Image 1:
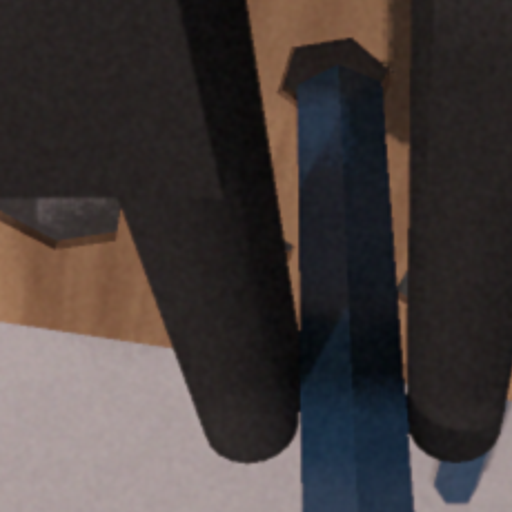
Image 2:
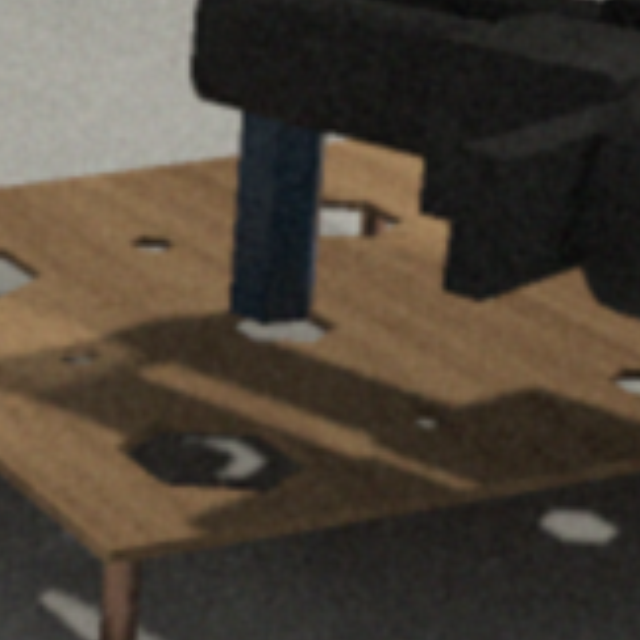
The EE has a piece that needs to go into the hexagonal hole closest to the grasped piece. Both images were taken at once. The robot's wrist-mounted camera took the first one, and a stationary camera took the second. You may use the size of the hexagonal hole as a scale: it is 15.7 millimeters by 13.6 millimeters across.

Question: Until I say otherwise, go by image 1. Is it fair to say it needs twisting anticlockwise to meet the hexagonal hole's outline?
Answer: No
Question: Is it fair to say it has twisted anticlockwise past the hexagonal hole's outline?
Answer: Yes
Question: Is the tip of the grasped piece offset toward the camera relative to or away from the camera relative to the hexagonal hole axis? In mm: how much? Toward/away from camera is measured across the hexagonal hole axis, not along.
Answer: away, 1.7 mm
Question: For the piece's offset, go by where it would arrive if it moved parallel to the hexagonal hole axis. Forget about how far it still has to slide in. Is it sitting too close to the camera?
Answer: No
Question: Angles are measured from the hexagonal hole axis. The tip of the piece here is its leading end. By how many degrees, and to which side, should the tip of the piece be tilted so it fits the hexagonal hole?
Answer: 2° to the right
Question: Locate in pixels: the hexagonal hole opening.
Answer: (335, 83)
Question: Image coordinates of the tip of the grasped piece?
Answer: (340, 102)
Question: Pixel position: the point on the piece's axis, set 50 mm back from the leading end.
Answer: (354, 409)
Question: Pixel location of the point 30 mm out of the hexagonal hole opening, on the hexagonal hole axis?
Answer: (334, 251)
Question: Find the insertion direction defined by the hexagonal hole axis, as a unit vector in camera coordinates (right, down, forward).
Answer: [-0.03, -0.86, 0.51]
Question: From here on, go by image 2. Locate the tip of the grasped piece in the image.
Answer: (270, 309)
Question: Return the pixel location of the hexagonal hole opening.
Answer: (281, 322)
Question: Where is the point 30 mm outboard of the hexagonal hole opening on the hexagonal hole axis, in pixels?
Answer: (298, 137)
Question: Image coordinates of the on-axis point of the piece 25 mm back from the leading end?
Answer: (281, 157)
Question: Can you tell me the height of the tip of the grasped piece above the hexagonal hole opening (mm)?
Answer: 1.9 mm
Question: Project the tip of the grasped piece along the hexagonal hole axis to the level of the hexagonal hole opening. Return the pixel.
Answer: (269, 320)
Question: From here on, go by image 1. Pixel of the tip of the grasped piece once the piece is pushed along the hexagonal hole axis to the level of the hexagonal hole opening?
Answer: (340, 93)
